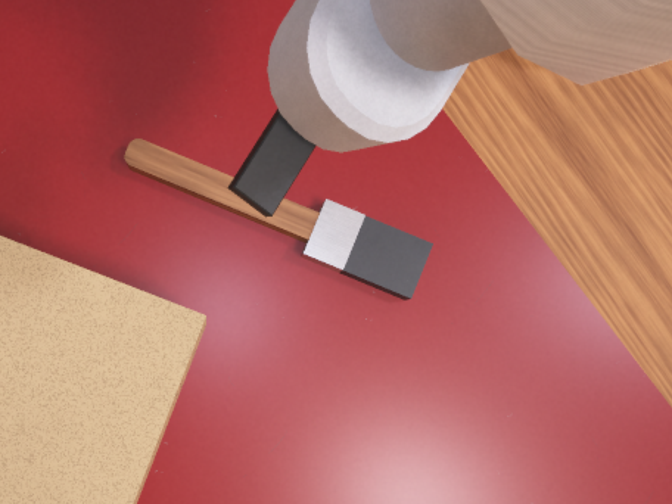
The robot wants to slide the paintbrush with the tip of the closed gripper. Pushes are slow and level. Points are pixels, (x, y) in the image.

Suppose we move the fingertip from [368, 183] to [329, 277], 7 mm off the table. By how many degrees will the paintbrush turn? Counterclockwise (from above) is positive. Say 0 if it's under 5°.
-29

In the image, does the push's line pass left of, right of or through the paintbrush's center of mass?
Right of it

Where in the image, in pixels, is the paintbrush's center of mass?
[297, 221]
